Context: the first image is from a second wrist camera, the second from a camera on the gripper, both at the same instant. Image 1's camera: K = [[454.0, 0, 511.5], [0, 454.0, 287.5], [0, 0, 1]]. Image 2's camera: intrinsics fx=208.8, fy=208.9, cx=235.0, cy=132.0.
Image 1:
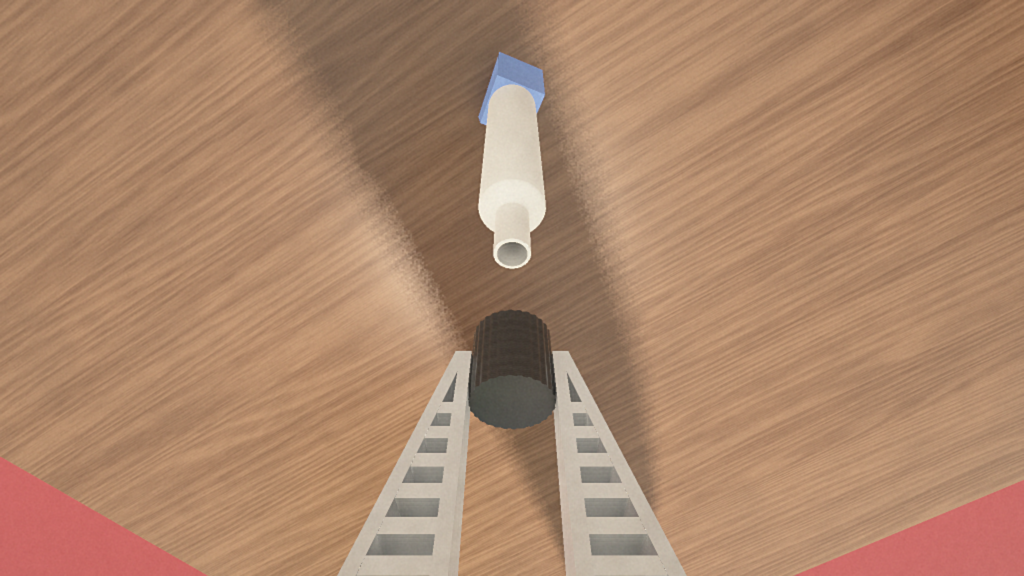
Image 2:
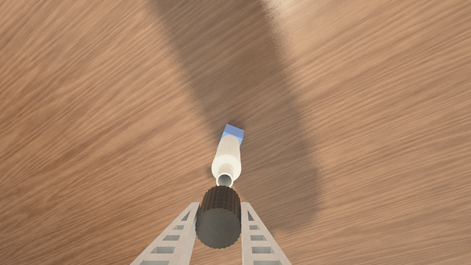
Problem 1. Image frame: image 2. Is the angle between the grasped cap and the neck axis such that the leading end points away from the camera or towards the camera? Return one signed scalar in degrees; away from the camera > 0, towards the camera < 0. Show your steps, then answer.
Leading end at (221, 202)
10 mm back along its center line: (220, 214)
If it were straight, that would be at (219, 213)
The difference has a component of 1.1 px away from the camera
At about 2.08 px/mm, that's 1.1 / 2.08 = 0.5 mm
Its rear end leans asin(0.5 / 10) = 3° that way, so its leading end points towards the camera
Answer: -3

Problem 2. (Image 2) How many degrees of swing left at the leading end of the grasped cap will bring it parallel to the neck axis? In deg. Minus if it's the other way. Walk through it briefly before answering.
Leading end at (221, 202)
10 mm back along its center line: (220, 214)
If it were straight, that would be at (219, 213)
The difference has a component of 0.2 px right
At about 2.24 px/mm, that's 0.2 / 2.24 = 0.1 mm
Its rear end leans asin(0.1 / 10) = 1° that way, so its leading end points left
Answer: -1

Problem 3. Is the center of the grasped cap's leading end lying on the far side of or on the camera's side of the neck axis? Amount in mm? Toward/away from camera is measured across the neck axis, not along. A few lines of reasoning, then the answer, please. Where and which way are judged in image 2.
Image 2: leading end at (221, 202), neck at (224, 181)
Image 1: leading end at (512, 337), neck at (512, 254)
Let g be the gap along the axis, d the offset away from image 2's camera, and s the offset to the right in image 2
s ≈ -0.1 mm
In image 2 it looks 10.5 mm out along the axis: 0.38 g + 0.93 d = 10.5
In image 1 it looks 20.5 mm out along the axis: 0.62 g - 0.78 d - 0.11 s = 20.5
Solving: g = 31.2 mm, d = -1.5 mm
Answer: Camera's side, 1.5 mm
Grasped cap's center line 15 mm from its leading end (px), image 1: (512, 386)
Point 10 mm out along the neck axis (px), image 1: (512, 276)
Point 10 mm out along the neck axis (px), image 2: (223, 187)
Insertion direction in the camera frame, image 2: [0.00, -0.15, 0.99]
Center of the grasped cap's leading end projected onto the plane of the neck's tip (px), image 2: (224, 178)
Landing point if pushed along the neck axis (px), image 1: (512, 258)
